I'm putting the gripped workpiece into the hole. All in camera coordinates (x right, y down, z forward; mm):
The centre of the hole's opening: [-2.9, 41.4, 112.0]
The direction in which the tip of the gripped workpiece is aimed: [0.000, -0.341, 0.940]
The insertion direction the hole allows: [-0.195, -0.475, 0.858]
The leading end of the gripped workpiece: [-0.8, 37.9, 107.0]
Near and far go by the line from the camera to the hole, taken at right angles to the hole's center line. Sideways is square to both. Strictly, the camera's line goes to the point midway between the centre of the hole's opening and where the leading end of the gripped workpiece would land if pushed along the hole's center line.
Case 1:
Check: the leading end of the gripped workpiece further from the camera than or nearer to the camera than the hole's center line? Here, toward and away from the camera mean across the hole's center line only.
Nearer
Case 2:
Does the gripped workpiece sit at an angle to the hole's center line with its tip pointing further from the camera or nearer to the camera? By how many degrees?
Further, 11°
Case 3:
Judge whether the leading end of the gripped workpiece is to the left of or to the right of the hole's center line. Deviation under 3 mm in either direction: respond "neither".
neither
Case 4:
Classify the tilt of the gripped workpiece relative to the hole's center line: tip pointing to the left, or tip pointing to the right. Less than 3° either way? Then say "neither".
Right
